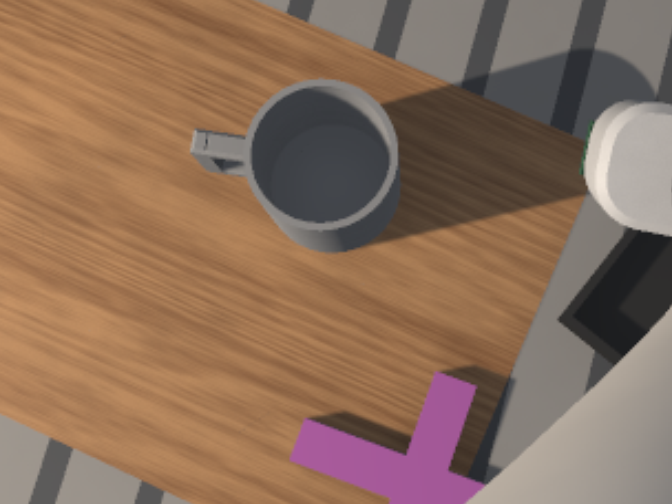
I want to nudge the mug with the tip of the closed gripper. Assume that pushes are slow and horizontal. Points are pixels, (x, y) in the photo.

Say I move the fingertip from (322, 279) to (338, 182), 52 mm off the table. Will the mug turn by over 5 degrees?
Yes
